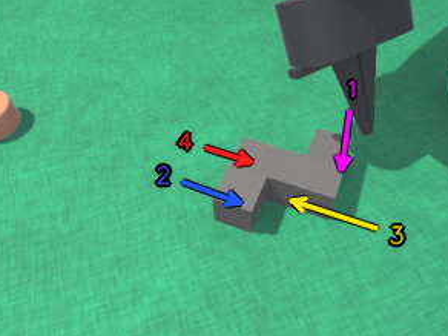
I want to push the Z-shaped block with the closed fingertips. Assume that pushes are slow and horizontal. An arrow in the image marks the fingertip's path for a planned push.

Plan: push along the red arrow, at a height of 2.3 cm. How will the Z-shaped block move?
It slides along with almost no turn.
